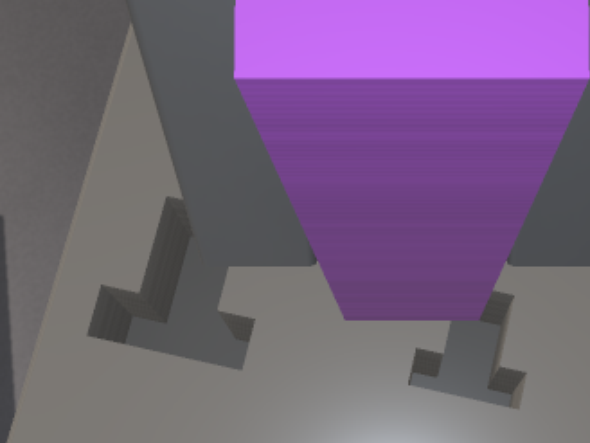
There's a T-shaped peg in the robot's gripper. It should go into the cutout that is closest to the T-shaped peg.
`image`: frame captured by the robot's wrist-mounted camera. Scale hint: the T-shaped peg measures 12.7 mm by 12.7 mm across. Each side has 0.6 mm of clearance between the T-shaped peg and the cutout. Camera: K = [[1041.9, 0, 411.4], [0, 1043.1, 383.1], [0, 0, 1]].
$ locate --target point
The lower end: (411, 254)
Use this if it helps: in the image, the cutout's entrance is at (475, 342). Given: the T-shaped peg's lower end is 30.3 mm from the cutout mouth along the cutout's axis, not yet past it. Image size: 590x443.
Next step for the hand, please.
Swing the T-shaped peg's top 6 deg toward the top of the picture, pivoting on its lower end. Roll it 13 deg clockwise, as seen from its top. Move the T-shaped peg 8.6 mm to the right and 2.0 mm toward the bottom of the picture. Then push it straight in.

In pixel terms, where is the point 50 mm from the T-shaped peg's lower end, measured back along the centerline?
(411, 40)

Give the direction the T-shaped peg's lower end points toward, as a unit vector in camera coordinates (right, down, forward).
[0.00, 0.08, 1.00]

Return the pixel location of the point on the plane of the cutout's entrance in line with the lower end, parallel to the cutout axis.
(406, 326)

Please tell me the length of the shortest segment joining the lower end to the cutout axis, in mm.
8.8 mm
